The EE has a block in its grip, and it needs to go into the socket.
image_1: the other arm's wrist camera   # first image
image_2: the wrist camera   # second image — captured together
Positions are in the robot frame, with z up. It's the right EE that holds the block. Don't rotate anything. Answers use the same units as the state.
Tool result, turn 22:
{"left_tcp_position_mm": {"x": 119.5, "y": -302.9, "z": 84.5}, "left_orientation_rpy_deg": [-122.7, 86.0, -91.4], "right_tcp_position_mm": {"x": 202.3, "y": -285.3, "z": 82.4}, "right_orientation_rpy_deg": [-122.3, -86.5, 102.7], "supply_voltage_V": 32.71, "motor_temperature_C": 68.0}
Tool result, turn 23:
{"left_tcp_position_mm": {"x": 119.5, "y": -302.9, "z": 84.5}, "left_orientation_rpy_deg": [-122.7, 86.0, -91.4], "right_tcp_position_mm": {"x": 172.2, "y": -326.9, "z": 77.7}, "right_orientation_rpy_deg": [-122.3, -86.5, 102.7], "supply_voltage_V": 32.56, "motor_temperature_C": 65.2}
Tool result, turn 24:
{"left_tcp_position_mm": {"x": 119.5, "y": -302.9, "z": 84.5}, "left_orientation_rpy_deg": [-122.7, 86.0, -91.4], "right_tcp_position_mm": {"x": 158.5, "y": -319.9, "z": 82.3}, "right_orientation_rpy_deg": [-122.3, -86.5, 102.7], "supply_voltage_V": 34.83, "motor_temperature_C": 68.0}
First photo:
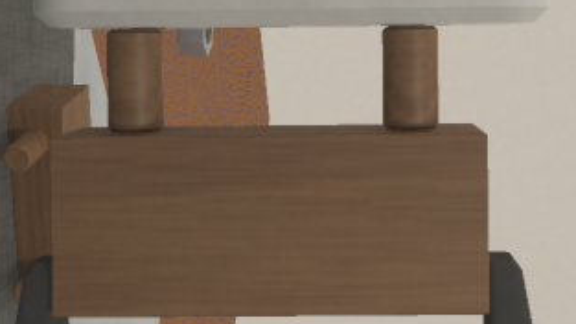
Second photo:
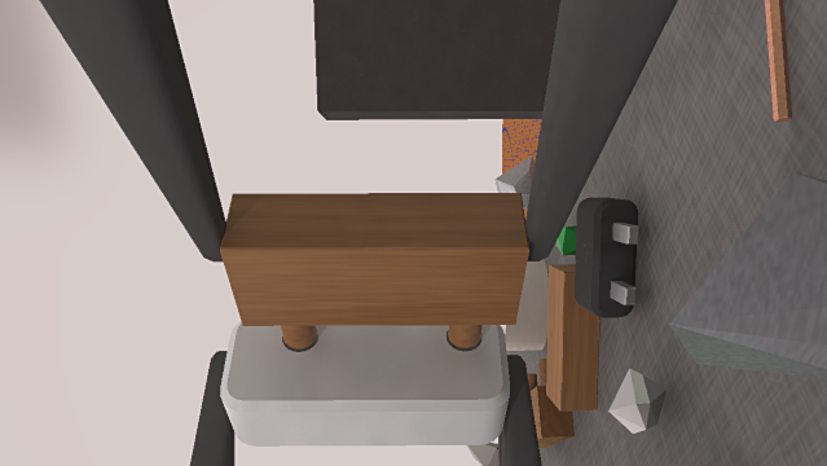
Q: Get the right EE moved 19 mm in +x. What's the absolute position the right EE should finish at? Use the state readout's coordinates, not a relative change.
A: {"x": 177.5, "y": -319.9, "z": 82.3}
